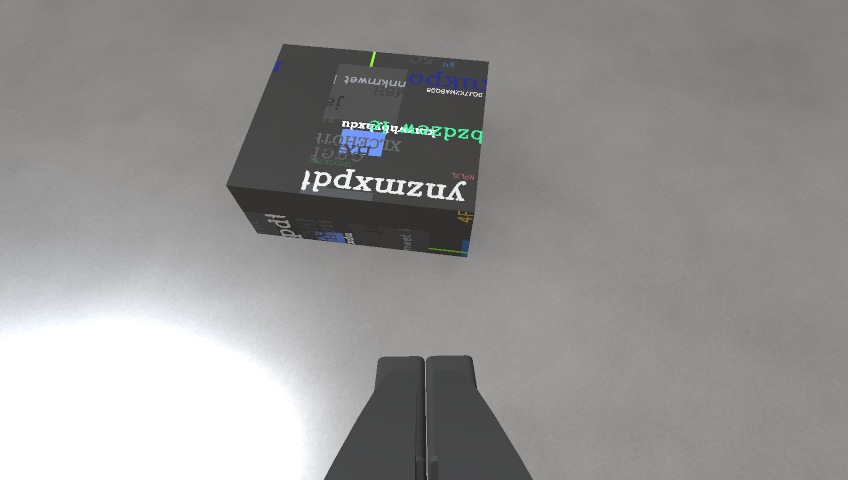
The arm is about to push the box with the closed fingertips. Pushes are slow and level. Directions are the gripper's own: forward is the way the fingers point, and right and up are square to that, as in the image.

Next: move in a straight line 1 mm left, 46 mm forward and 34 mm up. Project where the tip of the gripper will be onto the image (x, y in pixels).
[417, 173]

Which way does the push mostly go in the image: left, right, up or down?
up

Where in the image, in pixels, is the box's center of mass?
[372, 147]

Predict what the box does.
It slides, and turns counterclockwise by about 15° (seen from above).
